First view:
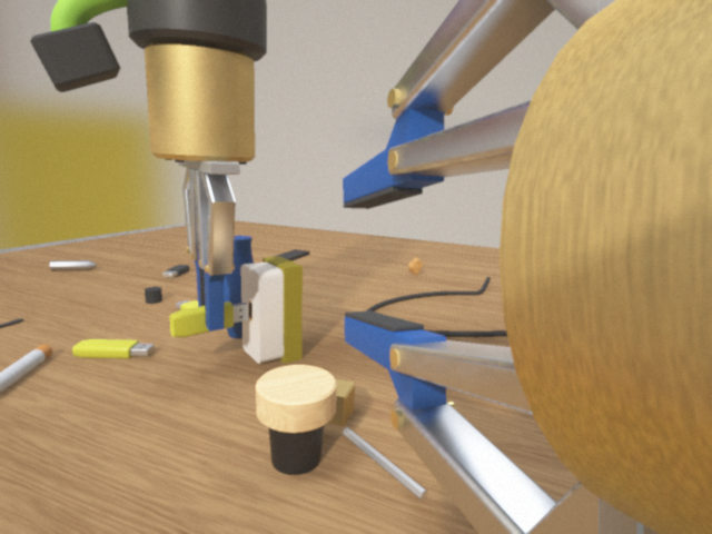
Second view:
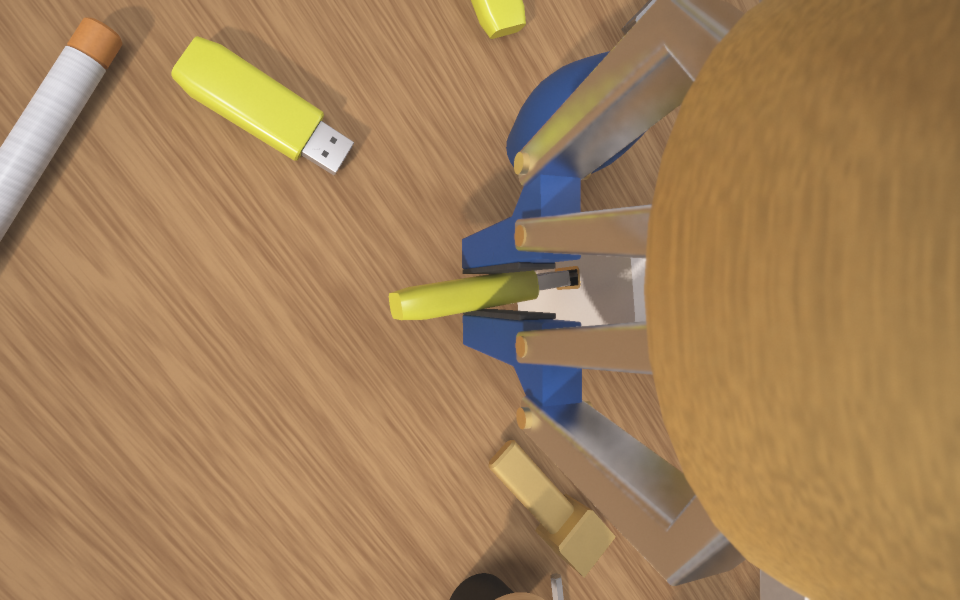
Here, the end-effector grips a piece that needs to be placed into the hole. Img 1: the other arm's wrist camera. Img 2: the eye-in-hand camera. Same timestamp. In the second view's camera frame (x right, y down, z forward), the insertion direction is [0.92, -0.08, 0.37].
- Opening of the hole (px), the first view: (250, 310)

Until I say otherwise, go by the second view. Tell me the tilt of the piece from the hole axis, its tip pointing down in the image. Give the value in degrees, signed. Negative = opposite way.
-5

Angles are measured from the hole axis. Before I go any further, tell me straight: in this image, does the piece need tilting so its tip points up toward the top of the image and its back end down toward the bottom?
No
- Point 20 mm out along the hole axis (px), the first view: (222, 315)
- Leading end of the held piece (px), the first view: (247, 311)
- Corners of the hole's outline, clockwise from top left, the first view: (249, 301), (251, 303), (252, 319), (249, 317)

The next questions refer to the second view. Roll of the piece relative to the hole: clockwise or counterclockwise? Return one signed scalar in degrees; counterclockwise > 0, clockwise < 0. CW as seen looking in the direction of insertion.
-1
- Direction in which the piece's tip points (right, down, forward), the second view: [0.91, -0.16, 0.37]
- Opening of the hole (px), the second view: (567, 278)
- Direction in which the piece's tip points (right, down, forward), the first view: [0.76, -0.12, 0.63]
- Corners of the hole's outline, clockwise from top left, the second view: (556, 271), (577, 268), (578, 285), (557, 286)

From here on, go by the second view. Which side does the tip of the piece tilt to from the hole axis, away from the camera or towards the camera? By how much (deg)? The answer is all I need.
0°

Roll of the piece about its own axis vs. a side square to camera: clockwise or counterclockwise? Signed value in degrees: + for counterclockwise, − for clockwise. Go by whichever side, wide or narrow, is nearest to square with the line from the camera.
-3
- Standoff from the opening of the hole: 3 mm
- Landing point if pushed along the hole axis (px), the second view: (566, 277)
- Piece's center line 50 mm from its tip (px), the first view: (174, 325)
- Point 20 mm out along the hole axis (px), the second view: (508, 282)
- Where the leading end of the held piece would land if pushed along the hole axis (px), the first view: (250, 310)
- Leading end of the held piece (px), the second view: (559, 278)
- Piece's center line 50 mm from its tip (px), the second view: (402, 305)

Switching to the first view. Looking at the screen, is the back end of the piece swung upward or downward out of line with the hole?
downward

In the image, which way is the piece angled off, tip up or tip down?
Tip up
